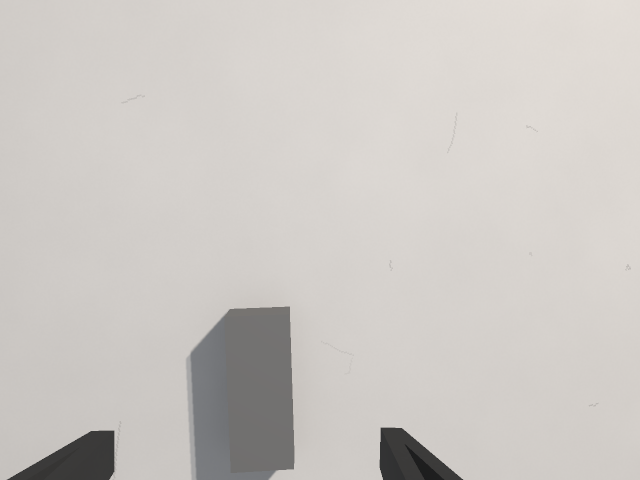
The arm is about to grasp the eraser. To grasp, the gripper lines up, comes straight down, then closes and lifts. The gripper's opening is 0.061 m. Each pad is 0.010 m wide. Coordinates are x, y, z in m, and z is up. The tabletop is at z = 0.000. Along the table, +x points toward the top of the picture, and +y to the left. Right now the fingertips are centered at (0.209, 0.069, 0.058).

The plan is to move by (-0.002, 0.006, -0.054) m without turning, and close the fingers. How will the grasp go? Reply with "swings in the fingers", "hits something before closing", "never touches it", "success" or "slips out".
success

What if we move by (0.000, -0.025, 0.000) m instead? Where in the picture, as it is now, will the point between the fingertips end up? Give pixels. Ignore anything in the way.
(356, 445)

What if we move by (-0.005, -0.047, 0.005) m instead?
(454, 476)

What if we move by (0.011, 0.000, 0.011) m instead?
(243, 428)

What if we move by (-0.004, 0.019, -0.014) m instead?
(183, 436)

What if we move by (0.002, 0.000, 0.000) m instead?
(251, 440)

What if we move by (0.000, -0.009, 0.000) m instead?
(289, 447)
